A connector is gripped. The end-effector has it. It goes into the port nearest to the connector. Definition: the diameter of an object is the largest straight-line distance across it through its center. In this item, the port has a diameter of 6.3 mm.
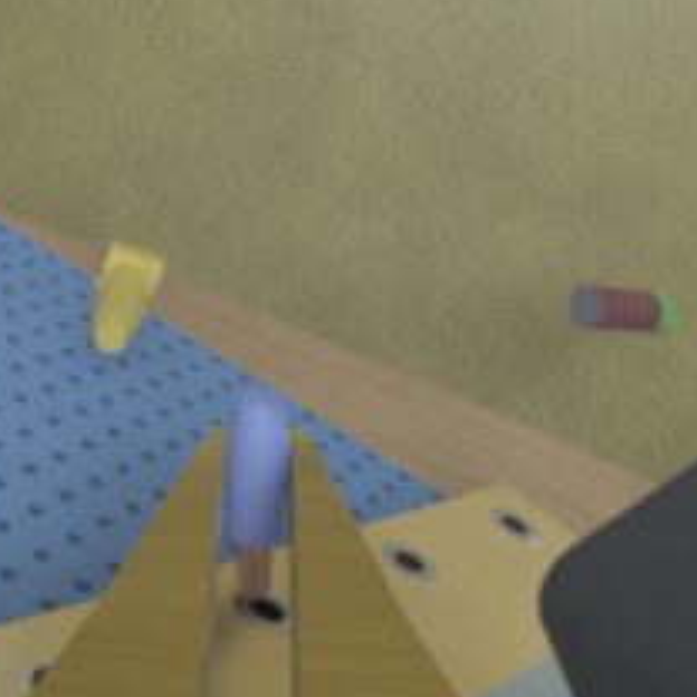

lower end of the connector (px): (253, 593)
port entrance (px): (267, 609)
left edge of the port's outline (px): (249, 601)
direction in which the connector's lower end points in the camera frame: [-0.04, 0.91, 0.41]
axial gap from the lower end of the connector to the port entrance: 0.8 mm
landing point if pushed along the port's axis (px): (251, 597)
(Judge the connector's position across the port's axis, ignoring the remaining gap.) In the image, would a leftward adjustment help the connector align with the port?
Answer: No
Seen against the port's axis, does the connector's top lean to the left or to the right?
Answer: left
